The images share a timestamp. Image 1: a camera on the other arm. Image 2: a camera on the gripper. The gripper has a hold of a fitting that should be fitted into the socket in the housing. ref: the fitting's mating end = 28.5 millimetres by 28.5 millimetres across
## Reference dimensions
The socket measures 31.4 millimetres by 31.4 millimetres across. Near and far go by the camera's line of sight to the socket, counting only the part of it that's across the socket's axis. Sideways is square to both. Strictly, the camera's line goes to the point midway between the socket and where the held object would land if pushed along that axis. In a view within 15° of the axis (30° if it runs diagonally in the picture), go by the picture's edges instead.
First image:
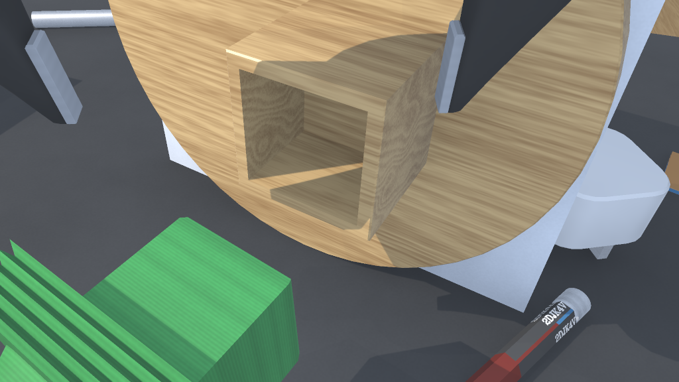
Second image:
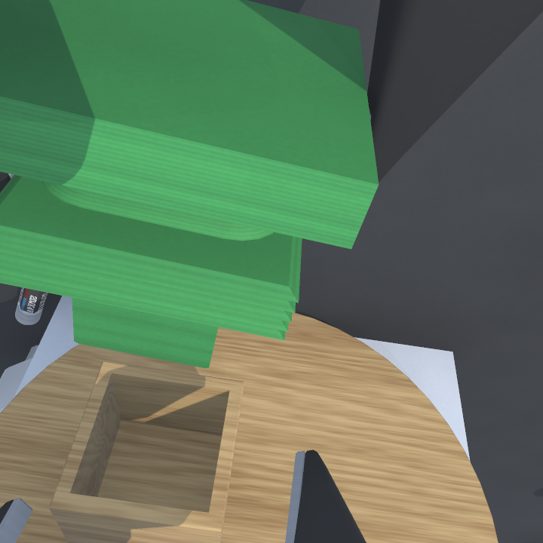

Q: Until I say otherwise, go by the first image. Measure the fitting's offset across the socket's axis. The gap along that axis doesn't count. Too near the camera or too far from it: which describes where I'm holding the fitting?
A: Too far from it.
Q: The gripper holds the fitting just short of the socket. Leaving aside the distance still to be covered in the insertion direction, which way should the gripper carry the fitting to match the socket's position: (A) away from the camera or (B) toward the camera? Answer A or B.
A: B
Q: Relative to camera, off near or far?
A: Far
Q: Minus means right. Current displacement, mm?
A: -12.4 mm
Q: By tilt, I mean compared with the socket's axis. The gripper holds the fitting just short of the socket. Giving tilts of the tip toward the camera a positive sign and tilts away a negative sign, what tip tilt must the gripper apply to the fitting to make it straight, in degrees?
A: -7°
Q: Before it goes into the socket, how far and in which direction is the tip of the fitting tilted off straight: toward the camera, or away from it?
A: 7° toward the camera
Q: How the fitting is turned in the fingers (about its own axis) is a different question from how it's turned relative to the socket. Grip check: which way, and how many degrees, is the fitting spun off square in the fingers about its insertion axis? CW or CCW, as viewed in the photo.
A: CW 7°
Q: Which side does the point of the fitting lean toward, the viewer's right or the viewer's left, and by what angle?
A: The viewer's right, 2°
